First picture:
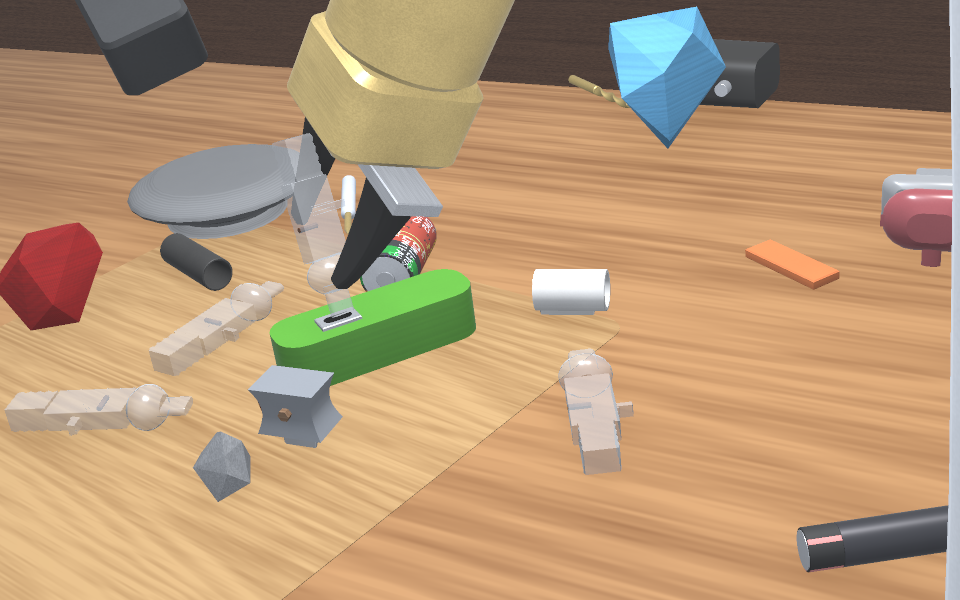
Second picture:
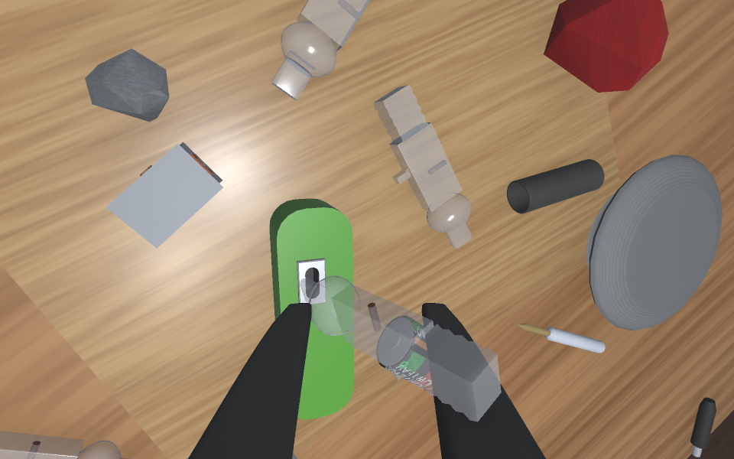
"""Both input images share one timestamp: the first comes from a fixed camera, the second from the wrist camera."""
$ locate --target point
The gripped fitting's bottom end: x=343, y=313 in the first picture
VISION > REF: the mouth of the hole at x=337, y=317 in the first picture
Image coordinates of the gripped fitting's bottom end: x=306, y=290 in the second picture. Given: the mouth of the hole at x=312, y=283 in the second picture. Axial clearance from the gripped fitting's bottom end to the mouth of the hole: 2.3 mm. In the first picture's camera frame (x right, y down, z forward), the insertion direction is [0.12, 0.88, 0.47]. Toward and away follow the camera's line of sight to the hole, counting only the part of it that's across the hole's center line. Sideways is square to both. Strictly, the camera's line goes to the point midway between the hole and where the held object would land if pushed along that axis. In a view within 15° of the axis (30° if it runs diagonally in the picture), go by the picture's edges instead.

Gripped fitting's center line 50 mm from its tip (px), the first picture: x=309, y=200
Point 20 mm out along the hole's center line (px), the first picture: x=329, y=275
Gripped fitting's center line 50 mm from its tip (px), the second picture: x=403, y=342
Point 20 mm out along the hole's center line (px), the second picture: x=325, y=303
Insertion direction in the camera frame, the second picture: [-0.35, -0.23, 0.91]
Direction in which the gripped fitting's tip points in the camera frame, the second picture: [-0.66, -0.18, 0.73]
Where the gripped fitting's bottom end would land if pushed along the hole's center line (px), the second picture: x=305, y=288
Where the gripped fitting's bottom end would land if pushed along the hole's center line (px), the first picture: x=343, y=318
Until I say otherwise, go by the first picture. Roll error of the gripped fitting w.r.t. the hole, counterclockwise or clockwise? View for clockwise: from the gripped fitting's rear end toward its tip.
Counterclockwise
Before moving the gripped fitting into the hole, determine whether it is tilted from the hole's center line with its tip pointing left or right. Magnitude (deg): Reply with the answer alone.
Right, 6°
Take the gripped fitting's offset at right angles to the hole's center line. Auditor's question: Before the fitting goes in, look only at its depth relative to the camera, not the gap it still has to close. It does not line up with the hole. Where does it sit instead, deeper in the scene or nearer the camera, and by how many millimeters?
Nearer the camera, 2.2 mm
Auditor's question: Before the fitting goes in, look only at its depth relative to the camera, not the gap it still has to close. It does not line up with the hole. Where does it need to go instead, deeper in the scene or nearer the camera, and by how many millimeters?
Deeper in the scene, 2.2 mm
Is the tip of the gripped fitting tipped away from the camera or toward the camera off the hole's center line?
Toward
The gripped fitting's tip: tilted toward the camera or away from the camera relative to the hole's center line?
Toward
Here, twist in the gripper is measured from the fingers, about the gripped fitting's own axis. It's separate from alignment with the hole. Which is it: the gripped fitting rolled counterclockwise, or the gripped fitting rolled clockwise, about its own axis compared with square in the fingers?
Counterclockwise
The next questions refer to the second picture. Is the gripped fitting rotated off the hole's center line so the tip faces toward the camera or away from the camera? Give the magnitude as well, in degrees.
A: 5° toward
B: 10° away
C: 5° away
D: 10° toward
D
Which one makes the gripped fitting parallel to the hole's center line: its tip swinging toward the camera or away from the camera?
Away
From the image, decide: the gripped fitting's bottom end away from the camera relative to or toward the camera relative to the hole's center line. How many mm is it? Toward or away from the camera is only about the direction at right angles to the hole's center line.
Away, 0.3 mm
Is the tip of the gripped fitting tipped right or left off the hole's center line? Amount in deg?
Left, 19°
